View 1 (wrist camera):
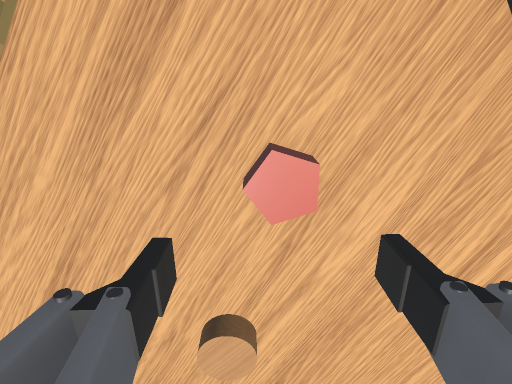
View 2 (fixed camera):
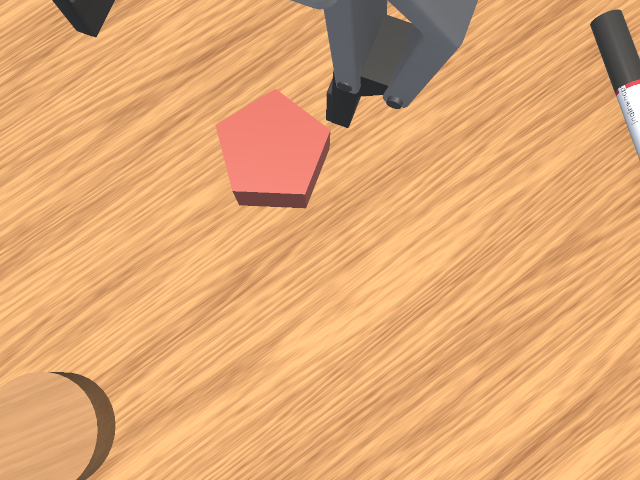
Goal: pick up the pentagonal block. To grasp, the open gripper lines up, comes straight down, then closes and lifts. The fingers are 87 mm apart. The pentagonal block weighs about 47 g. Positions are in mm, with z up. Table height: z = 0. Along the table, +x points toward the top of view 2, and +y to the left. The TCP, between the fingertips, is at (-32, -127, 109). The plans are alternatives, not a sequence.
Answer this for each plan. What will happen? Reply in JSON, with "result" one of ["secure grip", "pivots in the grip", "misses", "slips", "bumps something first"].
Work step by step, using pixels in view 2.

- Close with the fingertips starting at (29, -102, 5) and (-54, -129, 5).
Open fingertips: (205, 42) and (254, 192)
Their height above the table: 5 mm
Way in: a finger hits the pentagonal block at (231, 187).
Answer: {"result": "bumps something first"}

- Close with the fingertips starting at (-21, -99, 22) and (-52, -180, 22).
Open fingertips: (190, 119) and (357, 180)
Their height above the table: 22 mm
Way in: clear.
The fingers overlap it by 4 mm from their tips.
Width at the pads: 52 mm
Once gripped, the pads press on it head-on.
Weight: about 47 g
Center of mass: (273, 154), 2 mm horizontally from the middle of where it's gripped
The pads can hold that.
Answer: {"result": "secure grip"}

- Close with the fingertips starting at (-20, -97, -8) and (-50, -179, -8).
Open fingertips: (197, 138) and (351, 192)
Their height above the table: -8 mm
Way in: a finger hits the table at (358, 171).
Answer: {"result": "bumps something first"}
